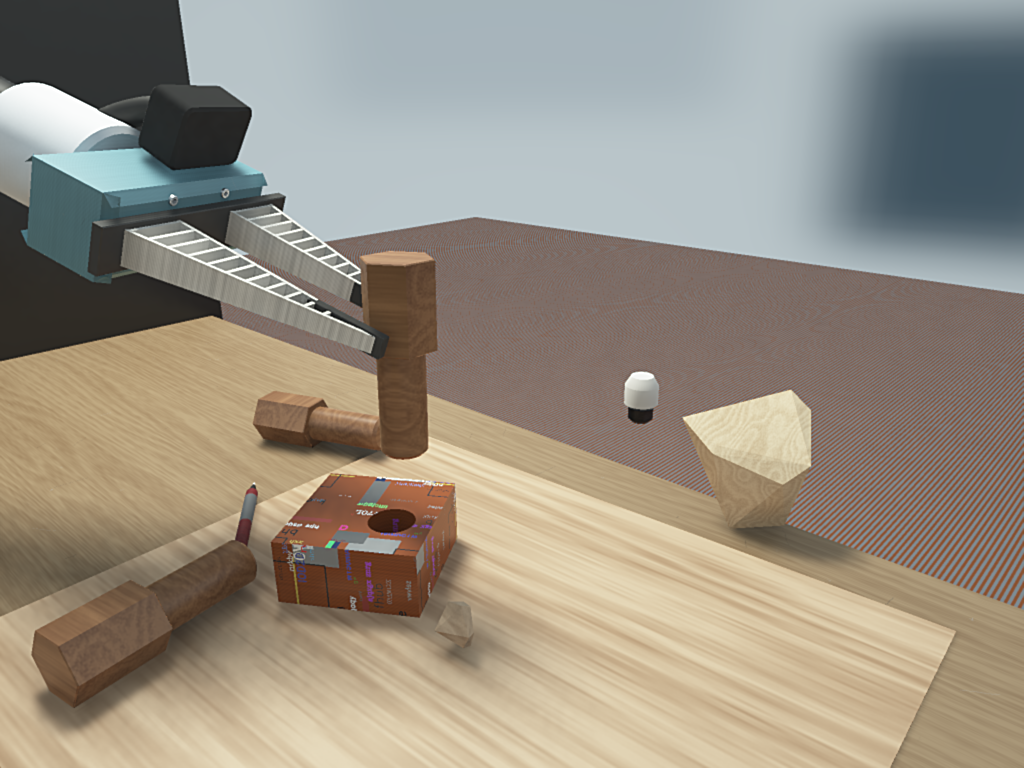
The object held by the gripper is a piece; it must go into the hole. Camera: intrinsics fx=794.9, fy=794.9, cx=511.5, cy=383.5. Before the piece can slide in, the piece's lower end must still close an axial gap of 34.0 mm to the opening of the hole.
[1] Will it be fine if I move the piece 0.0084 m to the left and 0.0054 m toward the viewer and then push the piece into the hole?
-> Yes. It's already straight, so go ahead.
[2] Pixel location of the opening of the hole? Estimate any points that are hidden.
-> (391,520)
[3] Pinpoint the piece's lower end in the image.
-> (405,451)
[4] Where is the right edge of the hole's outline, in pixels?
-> (415,518)
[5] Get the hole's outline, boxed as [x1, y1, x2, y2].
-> [367, 508, 415, 533]
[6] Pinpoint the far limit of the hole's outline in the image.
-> (391,509)
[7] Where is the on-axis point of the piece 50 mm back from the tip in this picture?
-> (400,351)
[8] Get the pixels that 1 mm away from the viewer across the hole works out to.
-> 1.0
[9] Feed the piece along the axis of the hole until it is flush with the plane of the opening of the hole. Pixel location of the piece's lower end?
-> (408,513)
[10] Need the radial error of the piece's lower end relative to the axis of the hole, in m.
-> 0.0100 m
